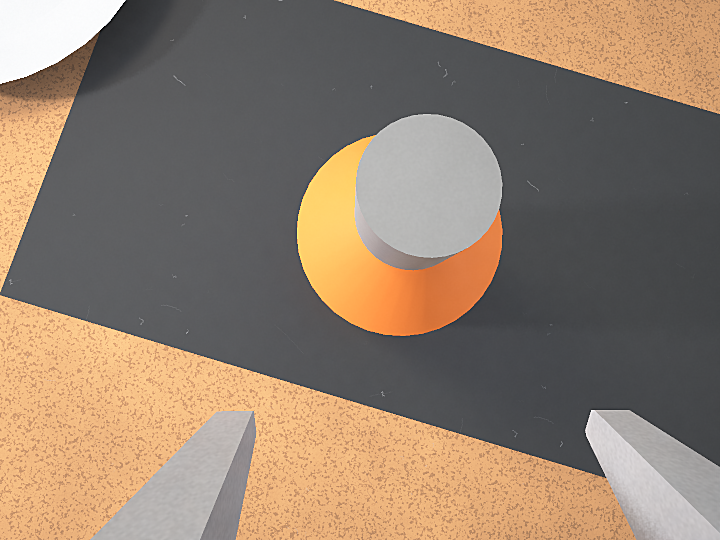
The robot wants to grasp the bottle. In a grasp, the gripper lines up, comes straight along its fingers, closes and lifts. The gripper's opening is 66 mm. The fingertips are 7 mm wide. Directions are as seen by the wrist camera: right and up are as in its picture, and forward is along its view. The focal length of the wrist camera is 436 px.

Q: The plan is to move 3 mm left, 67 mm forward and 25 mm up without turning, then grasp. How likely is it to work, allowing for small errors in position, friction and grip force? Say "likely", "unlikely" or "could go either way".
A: could go either way

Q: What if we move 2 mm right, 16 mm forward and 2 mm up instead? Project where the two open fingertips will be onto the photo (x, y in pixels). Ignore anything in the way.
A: (278, 388) and (560, 388)

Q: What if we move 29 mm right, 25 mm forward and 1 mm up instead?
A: (392, 381) and (650, 381)

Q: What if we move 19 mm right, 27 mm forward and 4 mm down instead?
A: (355, 400) and (608, 399)

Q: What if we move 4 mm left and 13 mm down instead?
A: (234, 485) and (567, 483)
